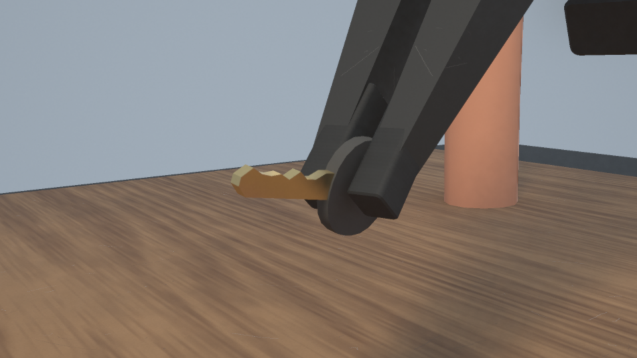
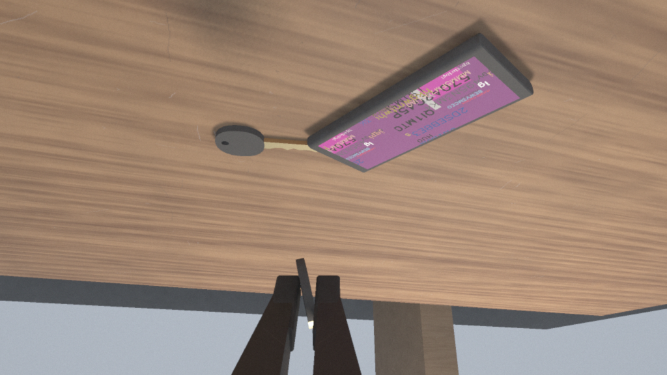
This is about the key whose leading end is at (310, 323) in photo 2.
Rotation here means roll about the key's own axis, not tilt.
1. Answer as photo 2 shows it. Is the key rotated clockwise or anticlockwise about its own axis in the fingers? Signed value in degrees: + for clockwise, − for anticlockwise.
-13.7

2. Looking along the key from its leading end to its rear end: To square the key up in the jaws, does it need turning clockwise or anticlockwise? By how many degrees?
13.7 deg anticlockwise

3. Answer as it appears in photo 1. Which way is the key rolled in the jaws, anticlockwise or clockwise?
Clockwise

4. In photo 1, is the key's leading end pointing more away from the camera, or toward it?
Toward

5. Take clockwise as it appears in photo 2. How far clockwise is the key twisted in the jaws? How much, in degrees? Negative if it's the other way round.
-13.7
